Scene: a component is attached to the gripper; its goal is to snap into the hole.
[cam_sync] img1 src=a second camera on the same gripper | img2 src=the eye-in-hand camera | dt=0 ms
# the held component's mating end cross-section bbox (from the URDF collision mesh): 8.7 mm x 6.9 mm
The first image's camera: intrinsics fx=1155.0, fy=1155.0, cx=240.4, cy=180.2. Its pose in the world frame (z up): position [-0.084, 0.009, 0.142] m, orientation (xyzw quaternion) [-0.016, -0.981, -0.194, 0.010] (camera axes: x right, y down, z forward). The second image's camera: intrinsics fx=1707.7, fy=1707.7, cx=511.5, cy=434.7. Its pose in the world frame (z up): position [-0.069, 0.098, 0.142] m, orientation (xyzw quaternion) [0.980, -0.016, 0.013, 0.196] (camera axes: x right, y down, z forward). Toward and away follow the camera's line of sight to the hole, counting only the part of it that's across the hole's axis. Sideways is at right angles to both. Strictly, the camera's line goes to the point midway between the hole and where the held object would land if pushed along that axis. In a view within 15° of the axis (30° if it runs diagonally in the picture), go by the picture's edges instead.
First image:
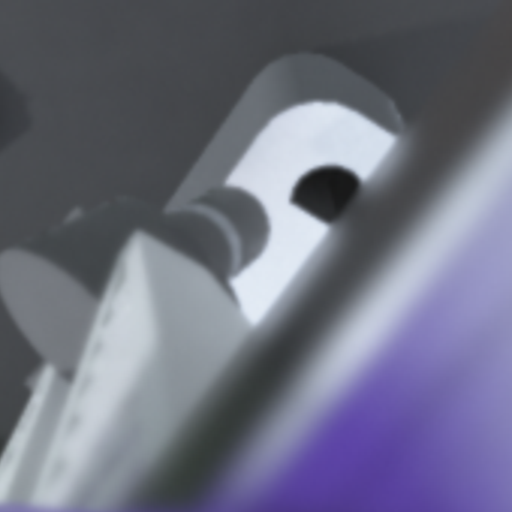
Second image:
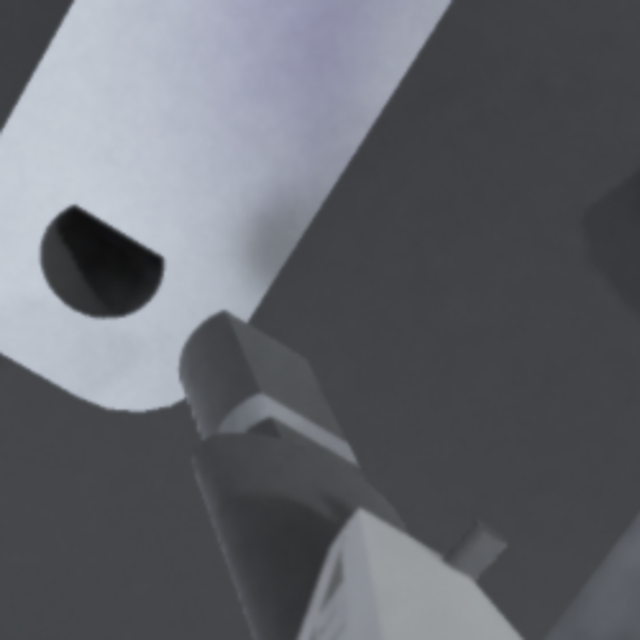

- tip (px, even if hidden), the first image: (231, 226)
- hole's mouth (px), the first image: (329, 201)
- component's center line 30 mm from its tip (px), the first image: (119, 304)
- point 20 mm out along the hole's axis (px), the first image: (348, 280)
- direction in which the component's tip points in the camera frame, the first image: [0.29, -0.17, 0.94]
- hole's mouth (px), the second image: (102, 260)
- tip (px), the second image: (241, 359)
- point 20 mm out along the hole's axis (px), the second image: (42, 352)
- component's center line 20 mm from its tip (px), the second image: (317, 532)
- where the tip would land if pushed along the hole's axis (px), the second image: (262, 298)
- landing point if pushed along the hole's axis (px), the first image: (228, 177)
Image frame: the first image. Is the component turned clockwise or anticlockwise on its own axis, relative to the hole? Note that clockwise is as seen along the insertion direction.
clockwise
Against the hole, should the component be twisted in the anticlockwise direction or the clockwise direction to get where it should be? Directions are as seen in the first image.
anticlockwise
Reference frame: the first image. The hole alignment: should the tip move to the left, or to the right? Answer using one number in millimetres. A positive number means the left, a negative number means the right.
-11.0
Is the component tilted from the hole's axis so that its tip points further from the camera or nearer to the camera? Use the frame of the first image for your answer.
further
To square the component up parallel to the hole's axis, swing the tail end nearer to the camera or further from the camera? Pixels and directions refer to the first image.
further
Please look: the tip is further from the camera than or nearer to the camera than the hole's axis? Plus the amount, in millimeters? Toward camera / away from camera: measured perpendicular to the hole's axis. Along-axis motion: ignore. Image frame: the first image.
nearer, 4.7 mm
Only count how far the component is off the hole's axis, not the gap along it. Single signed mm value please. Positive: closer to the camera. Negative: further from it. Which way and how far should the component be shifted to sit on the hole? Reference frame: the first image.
-4.7
